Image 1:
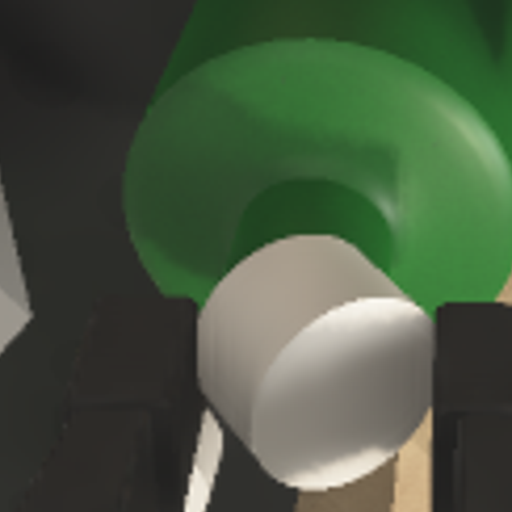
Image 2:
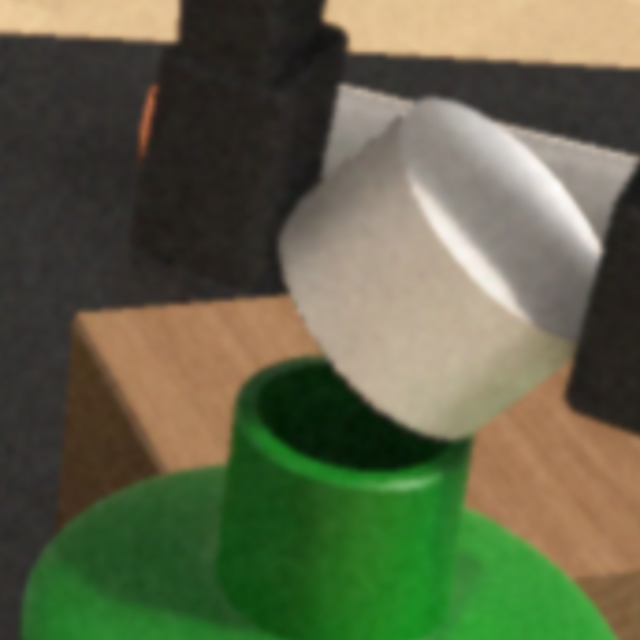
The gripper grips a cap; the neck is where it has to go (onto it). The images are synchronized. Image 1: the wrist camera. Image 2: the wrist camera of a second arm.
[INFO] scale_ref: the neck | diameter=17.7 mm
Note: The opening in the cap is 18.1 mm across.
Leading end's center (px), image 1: [285, 325]
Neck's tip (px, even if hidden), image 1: [295, 322]
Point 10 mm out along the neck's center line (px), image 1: [280, 384]
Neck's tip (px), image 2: [353, 415]
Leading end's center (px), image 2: [383, 316]
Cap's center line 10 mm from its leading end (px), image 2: [477, 241]
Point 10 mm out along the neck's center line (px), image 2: [369, 297]
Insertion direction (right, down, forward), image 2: [-0.06, 0.93, 0.35]
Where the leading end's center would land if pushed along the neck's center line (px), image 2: [373, 388]
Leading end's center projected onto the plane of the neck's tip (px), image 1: [295, 288]
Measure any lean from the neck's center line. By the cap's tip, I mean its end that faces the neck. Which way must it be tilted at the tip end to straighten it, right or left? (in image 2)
right
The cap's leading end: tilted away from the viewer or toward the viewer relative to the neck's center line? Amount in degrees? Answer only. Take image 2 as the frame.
Away, 7°
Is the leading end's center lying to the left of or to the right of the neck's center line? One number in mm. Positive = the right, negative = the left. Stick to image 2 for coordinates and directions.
1.2
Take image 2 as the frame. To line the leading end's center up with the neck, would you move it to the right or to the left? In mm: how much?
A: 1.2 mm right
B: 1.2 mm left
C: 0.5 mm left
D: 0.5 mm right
B
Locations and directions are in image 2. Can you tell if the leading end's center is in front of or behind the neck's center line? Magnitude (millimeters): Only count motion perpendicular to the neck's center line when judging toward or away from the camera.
Behind, 4.3 mm
